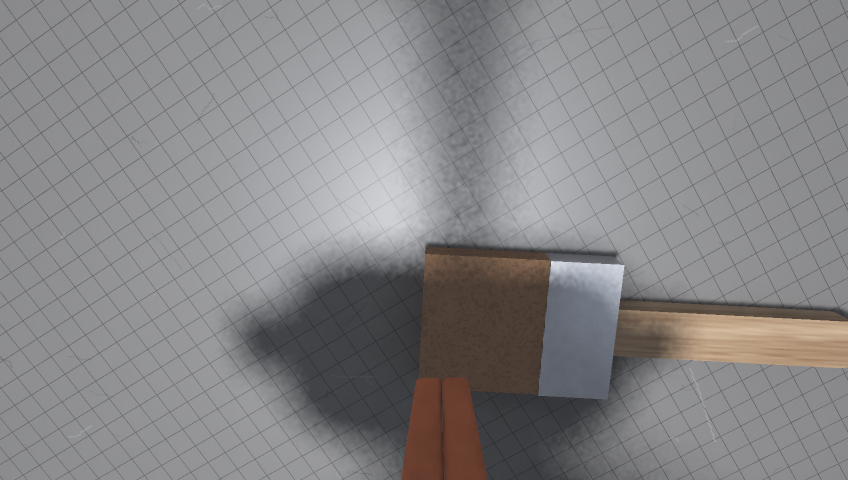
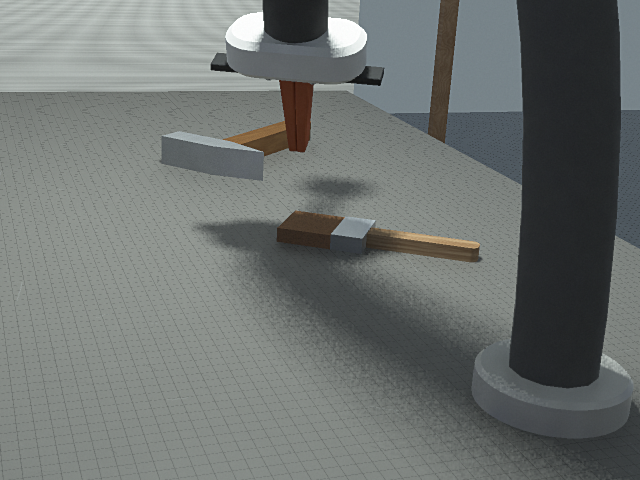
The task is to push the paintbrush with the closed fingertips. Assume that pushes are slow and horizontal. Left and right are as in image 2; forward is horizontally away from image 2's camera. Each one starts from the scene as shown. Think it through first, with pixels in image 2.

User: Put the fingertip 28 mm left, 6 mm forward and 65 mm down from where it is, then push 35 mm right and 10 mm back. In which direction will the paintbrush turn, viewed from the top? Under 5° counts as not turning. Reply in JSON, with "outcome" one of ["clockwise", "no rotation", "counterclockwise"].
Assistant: Center of mass: (360, 235)
Path: (261, 218) to (302, 224)
The line of the push goes through the center of mass.
That leaves almost no lever to turn it.
Answer: {"outcome": "no rotation"}

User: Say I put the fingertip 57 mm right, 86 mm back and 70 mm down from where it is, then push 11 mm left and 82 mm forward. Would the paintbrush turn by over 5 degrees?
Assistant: Center of mass: (360, 235)
Path: (366, 267) to (348, 232)
Looking along the push, its line passes 8 mm left of the center of mass.
Pushing on the left turns it clockwise.
Answer: Yes.

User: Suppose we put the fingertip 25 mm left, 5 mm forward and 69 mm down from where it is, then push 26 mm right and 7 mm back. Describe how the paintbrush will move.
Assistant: Center of mass: (360, 235)
Path: (264, 223) to (294, 228)
Looking along the push, its line passes 1 mm left of the center of mass.
That leaves almost no lever to turn it.
Answer: It slides along with almost no turn.

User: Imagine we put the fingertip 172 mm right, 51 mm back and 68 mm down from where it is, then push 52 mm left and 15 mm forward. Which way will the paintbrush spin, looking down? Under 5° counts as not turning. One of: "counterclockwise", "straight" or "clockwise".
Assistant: Center of mass: (360, 235)
Path: (508, 258) to (441, 248)
The line of the push goes through the center of mass.
That leaves almost no lever to turn it.
Answer: straight
